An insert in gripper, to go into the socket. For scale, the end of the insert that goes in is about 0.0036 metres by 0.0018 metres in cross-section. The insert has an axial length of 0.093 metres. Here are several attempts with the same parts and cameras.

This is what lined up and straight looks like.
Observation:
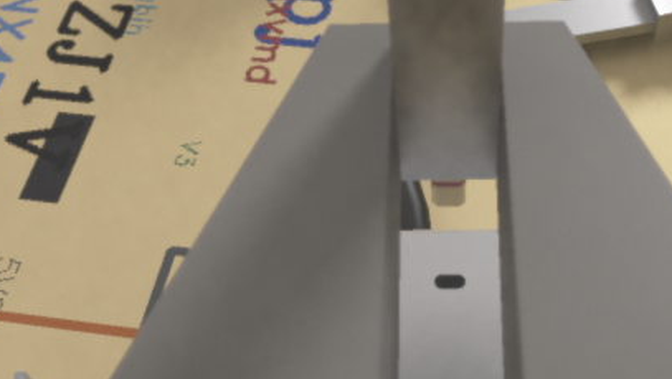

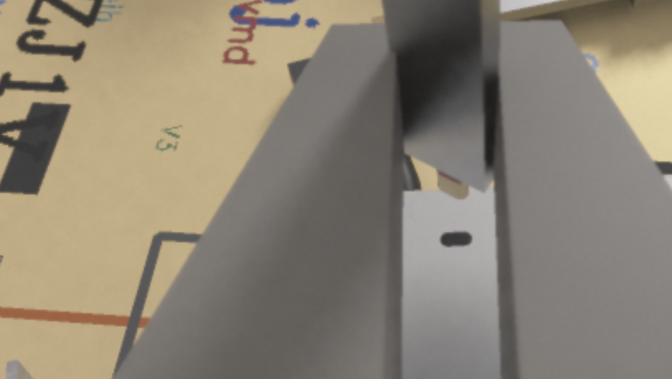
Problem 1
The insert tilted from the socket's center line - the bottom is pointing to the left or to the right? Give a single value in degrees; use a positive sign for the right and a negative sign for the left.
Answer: 2
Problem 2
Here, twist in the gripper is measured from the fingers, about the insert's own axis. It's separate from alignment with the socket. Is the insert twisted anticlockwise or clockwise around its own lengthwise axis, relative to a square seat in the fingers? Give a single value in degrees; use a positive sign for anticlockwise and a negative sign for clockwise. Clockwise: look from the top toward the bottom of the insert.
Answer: -31
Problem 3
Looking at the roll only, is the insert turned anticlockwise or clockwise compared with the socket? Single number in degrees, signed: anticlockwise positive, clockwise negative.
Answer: -35
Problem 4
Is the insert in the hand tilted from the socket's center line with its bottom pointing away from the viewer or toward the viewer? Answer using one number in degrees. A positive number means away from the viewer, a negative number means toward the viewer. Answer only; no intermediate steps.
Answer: 6
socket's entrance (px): [456, 239]
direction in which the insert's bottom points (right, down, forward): [0.05, 0.48, 0.87]
